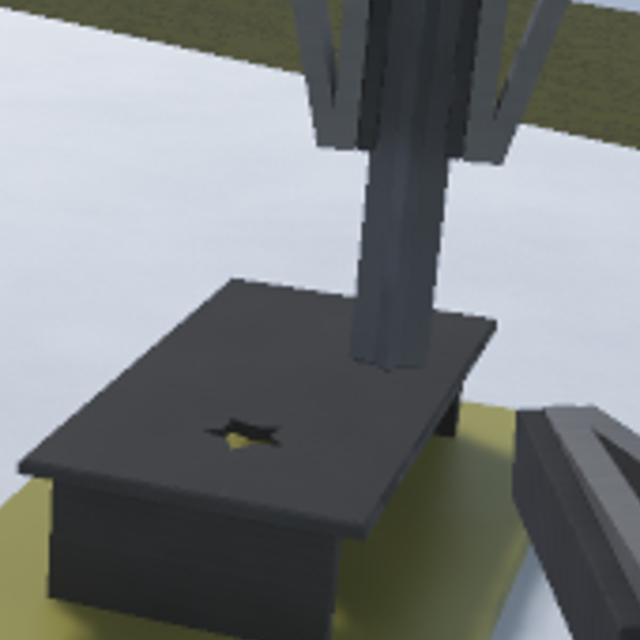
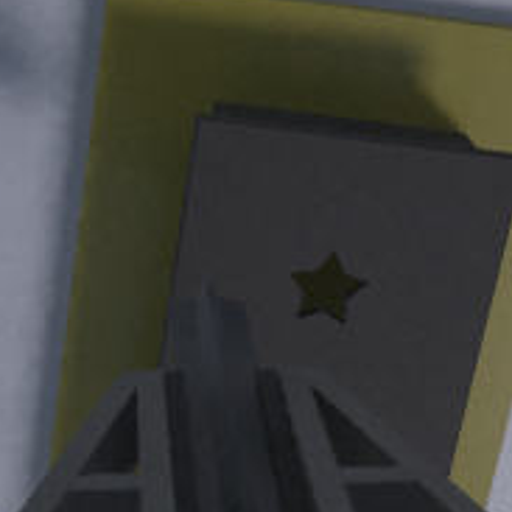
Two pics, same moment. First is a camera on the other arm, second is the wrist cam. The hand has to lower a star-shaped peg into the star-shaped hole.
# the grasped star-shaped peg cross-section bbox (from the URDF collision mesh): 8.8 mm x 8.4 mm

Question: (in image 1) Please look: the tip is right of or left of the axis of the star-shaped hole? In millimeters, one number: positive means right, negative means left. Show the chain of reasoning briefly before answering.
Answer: Tip at (387, 362), star-shaped hole at (246, 434)
Gap along the axis ≈ 11.6 mm
Pushed straight in, it lands at (377, 456)
Its miss has a component of 133.0 px right
Scale that way ≈ 8.55 px/mm
Offset = 133.0 / 8.55 = 15.6 mm
Answer: +15.6
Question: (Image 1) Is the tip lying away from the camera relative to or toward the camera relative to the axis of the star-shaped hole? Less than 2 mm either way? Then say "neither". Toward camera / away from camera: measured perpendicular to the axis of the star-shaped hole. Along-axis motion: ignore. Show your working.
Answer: Image 1: tip at (387, 362), star-shaped hole at (246, 434)
Image 2: tip at (205, 312), star-shaped hole at (326, 289)
Let g be the gap along the axis, d the offset away from image 1's camera, and s the offset to the right in image 1
s ≈ 15.6 mm
In image 1 it looks 9.5 mm out along the axis: 0.93 g + 0.36 d - 0.01 s = 9.5
In image 2 it looks -2.4 mm out along the axis: 0.38 g + 0.89 d - 0.26 s = -2.4
Solving: g = 11.6 mm, d = -3.1 mm
Answer: Toward
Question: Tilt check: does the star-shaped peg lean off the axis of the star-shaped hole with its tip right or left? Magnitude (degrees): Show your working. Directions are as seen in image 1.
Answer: Tip at (387, 362)
30 mm back along its center line: (416, 102)
If it were straight, that would be at (416, 102)
The difference has a component of 0.0 px right
At about 9.27 px/mm, that's 0.0 / 9.27 = 0.0 mm
Its back end leans asin(0.0 / 30) = 0° that way
Answer: 0°
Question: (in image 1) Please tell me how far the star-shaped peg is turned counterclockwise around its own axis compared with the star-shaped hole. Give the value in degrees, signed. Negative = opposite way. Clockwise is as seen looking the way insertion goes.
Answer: +9
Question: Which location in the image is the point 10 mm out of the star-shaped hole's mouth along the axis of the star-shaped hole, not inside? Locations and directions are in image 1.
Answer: (252, 354)
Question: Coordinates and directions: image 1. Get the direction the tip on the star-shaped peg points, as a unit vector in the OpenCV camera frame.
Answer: [-0.06, 0.93, 0.36]
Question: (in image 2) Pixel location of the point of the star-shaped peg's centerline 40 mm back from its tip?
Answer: (230, 472)
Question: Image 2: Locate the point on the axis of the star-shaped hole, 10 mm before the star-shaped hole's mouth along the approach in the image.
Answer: (337, 319)
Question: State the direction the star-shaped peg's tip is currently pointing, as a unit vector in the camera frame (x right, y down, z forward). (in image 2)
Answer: [-0.01, -0.41, 0.91]
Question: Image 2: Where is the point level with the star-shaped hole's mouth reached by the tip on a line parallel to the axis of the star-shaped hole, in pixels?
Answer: (200, 278)
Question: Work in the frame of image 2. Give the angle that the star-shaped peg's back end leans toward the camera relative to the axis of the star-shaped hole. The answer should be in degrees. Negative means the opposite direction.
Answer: 0
